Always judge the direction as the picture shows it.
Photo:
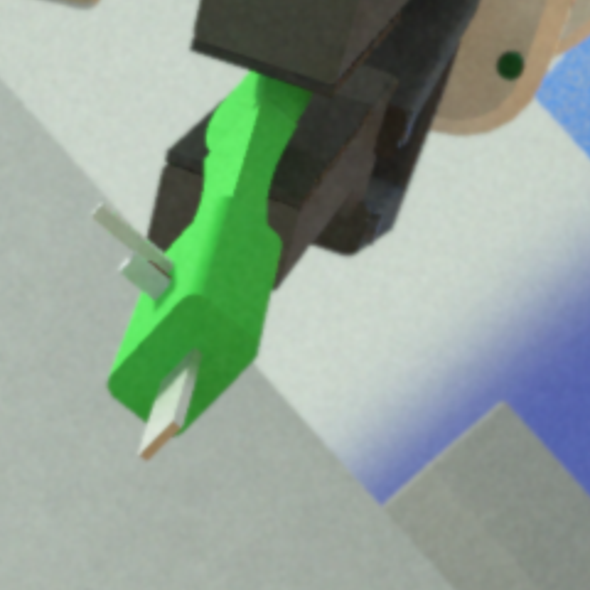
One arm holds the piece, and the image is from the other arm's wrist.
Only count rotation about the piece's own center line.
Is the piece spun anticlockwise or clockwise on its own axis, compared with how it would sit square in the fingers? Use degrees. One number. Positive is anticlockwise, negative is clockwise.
-27

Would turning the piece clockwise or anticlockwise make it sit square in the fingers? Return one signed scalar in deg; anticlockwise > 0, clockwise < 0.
+27
